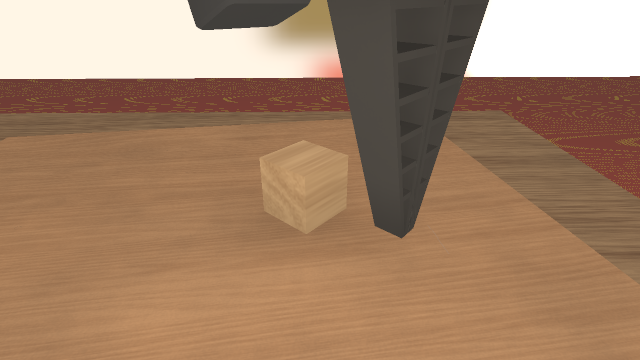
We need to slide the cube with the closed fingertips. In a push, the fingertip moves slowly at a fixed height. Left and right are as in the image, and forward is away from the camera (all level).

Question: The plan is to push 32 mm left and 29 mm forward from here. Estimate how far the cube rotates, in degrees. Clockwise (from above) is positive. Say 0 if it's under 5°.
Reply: 0
